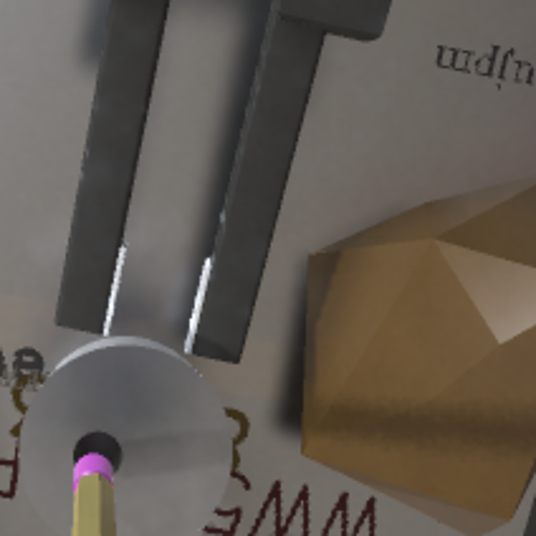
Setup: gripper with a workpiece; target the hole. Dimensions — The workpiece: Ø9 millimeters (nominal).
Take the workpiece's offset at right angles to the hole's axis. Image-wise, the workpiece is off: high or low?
Low
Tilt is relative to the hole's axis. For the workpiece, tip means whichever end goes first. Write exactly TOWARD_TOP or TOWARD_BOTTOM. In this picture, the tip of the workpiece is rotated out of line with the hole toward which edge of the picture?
TOWARD_TOP
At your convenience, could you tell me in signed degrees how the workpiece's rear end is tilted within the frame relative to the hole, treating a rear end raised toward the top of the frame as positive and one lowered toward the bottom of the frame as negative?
-6.9°
